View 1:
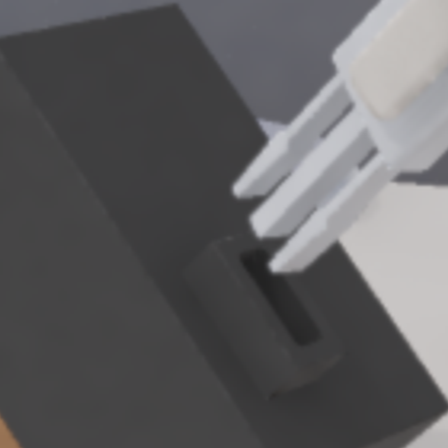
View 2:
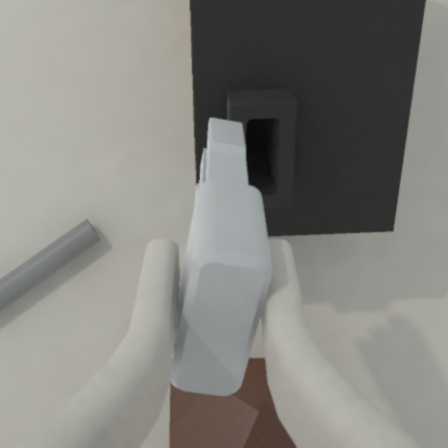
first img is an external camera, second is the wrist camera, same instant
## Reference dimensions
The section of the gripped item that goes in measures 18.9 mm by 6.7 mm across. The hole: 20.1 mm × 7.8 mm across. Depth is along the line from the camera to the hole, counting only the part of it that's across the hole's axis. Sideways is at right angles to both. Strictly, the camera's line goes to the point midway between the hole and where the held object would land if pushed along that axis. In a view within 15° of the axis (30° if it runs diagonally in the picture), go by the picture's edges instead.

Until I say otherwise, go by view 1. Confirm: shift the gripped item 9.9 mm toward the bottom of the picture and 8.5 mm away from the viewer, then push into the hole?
No. Swing the gripped item's back end 3° away from the viewer, pivoting on its tip. Roll it 11° anticlockwise, as seen from its back end. Then make that move, and guide it straight in.
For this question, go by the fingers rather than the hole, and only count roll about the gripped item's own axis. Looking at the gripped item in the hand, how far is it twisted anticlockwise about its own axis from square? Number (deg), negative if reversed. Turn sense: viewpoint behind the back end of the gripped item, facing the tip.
-11
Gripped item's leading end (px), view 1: [267, 228]
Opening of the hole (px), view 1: [280, 296]
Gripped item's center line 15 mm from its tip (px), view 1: [320, 173]
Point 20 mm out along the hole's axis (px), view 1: [353, 227]
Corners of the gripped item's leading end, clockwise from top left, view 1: [232, 187], [260, 185], [302, 270], [274, 272]
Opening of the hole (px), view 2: [262, 158]
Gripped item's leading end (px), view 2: [218, 157]
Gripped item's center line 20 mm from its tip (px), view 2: [218, 209]
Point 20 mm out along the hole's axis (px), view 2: [275, 202]
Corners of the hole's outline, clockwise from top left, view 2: [246, 119], [280, 117], [277, 195], [245, 196]
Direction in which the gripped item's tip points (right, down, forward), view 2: [0.00, -0.41, 0.91]
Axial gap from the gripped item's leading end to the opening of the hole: 13.4 mm
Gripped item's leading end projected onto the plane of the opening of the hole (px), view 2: [215, 131]
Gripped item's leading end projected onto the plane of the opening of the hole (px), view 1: [220, 276]
